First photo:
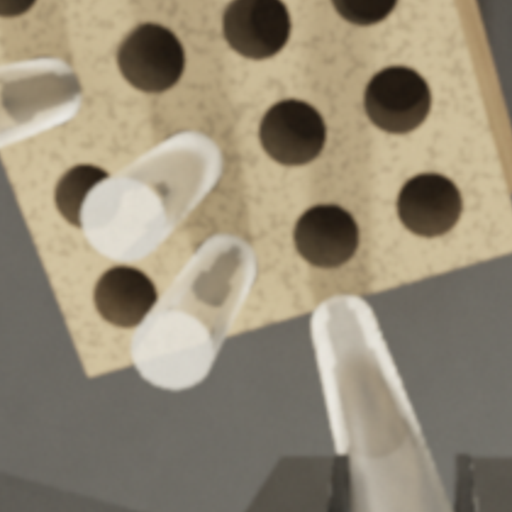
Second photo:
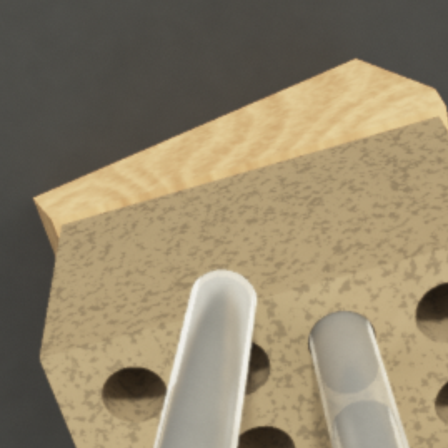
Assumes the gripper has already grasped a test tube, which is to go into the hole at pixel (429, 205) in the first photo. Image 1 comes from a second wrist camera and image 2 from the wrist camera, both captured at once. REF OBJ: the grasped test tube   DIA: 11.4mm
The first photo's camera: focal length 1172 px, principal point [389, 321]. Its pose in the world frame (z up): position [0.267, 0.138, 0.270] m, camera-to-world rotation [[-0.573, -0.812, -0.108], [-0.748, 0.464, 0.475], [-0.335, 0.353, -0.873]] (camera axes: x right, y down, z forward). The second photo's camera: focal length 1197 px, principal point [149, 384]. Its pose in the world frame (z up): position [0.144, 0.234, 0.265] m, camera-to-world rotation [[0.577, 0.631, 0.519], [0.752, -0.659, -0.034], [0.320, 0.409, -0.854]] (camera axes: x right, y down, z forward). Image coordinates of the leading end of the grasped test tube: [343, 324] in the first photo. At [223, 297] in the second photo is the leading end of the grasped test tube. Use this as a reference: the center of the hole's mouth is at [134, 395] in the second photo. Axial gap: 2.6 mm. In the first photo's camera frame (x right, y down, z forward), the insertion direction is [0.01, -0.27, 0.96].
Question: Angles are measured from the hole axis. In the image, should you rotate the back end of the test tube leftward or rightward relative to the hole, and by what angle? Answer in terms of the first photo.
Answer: Leftward, 8°

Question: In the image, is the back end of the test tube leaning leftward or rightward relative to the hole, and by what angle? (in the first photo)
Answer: Rightward, 8°

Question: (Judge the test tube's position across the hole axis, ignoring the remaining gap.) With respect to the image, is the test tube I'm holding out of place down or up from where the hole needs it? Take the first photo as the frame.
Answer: down

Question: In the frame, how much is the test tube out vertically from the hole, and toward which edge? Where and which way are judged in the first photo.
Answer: 21.4 mm, toward the bottom edge

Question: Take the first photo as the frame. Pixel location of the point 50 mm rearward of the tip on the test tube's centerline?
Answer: [373, 422]

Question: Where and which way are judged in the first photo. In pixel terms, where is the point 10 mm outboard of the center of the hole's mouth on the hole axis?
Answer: [430, 215]

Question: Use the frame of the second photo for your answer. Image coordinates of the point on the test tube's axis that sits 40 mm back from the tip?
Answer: [199, 425]

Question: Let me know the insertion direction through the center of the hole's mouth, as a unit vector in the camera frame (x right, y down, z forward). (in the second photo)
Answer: [0.01, -0.53, 0.85]

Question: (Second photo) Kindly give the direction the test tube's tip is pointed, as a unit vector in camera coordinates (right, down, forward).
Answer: [0.14, -0.52, 0.84]

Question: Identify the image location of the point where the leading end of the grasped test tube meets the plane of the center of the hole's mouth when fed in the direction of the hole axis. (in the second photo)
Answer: [223, 290]

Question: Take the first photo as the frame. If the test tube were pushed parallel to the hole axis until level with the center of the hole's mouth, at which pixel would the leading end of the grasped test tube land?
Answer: [343, 320]

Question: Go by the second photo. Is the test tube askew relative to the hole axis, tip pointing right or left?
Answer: Right

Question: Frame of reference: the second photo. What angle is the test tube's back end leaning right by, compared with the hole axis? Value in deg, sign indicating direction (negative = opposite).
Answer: -8

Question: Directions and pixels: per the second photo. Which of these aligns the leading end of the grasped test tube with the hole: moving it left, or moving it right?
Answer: Left

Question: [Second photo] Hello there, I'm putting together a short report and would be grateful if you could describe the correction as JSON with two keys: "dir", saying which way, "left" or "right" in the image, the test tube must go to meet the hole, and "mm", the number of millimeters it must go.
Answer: {"dir": "left", "mm": 16.3}
